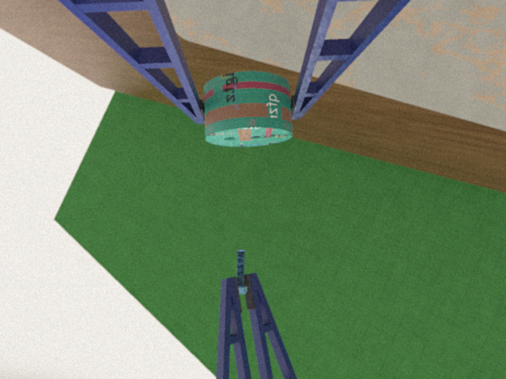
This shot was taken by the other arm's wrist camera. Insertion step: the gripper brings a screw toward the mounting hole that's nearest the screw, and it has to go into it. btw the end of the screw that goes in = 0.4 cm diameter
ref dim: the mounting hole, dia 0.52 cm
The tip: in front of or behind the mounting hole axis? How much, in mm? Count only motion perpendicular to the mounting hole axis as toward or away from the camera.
Hard to tell from this view: probably between 7.0 mm in front and 4.0 mm behind. I'd look again from closer, or from another side.
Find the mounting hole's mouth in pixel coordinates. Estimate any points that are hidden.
(229, 138)
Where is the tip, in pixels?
(241, 249)
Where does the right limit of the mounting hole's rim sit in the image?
(234, 138)
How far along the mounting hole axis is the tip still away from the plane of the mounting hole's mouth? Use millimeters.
57.7 mm
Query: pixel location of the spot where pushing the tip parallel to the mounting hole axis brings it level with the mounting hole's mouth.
(236, 139)
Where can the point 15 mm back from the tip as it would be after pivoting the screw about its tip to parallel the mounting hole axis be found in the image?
(242, 279)
